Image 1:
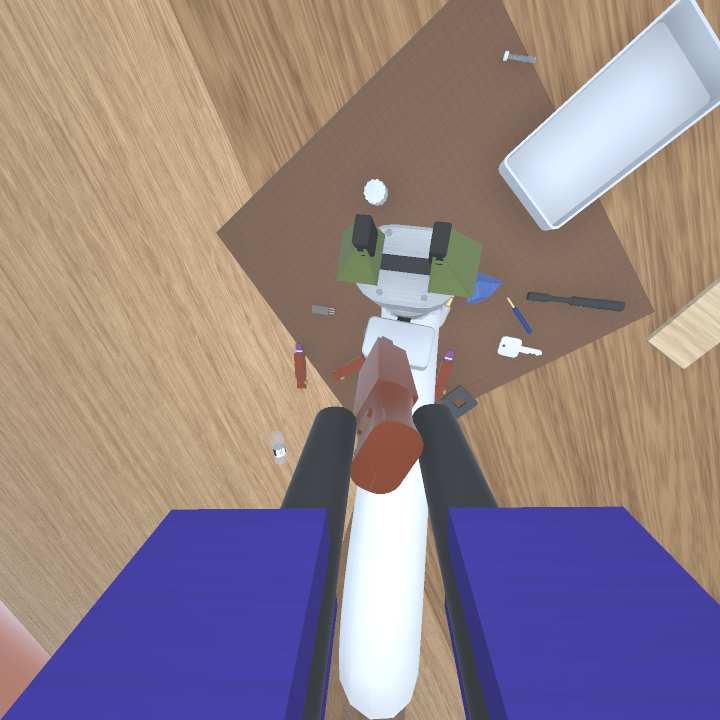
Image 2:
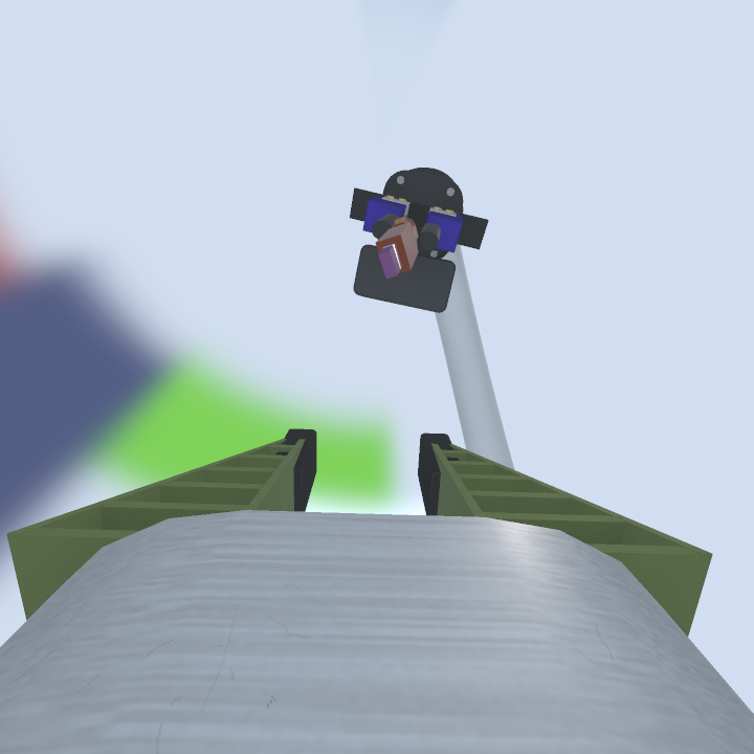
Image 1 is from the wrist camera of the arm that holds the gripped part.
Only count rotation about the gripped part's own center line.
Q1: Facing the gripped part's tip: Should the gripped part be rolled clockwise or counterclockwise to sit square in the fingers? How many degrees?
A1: 30 degrees clockwise
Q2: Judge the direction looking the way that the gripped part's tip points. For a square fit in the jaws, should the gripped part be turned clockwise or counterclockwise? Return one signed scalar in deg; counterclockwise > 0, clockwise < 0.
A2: 30
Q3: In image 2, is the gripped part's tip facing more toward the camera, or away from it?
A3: Toward
